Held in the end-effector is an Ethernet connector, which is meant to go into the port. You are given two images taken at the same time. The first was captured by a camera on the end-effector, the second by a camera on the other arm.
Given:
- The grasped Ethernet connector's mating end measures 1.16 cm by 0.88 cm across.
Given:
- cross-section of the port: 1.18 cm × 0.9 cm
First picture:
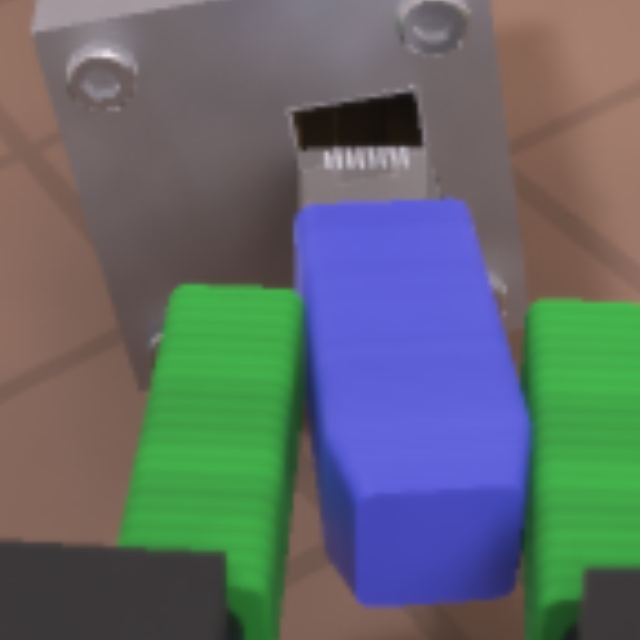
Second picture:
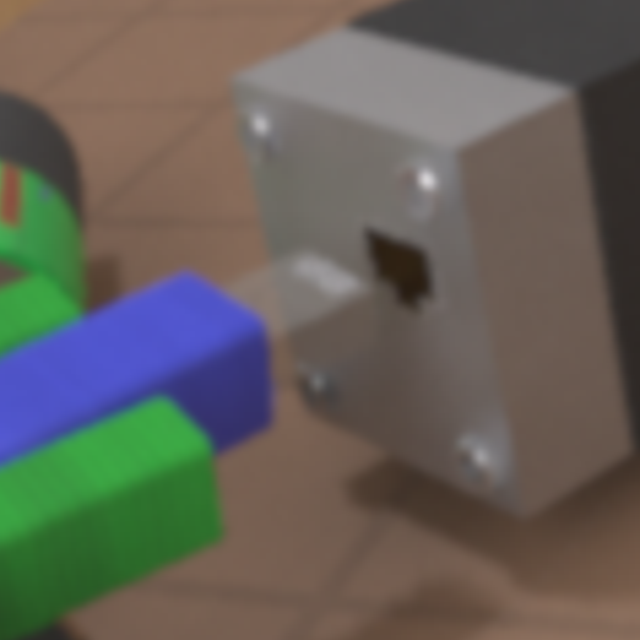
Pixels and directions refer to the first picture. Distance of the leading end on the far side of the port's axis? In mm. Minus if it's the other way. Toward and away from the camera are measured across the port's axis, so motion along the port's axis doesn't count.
0.0

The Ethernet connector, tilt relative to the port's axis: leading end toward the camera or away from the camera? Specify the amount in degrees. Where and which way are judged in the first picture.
3.9° away

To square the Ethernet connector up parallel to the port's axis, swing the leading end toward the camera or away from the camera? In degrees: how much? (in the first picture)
3.9° toward

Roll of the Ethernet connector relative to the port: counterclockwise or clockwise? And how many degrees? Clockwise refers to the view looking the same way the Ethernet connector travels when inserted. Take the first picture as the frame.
9.9° clockwise

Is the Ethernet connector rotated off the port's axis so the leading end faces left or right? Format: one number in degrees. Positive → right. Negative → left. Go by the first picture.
-2.5
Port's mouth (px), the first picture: (358, 130)
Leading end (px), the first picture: (363, 177)
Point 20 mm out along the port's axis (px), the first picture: (372, 255)
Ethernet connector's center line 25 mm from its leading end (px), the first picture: (394, 333)
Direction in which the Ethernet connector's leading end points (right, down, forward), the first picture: [-0.16, -0.58, 0.80]
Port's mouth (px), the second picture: (400, 264)
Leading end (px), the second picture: (342, 294)
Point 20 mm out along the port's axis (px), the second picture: (252, 343)
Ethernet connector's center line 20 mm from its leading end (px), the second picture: (192, 367)
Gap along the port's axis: 8.0 mm
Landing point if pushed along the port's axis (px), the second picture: (399, 264)
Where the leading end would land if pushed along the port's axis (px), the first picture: (358, 130)

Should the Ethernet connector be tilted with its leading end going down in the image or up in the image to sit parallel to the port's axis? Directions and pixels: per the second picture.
Up

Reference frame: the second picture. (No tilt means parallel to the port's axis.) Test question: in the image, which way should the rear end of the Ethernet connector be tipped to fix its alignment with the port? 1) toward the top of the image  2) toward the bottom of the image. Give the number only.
2
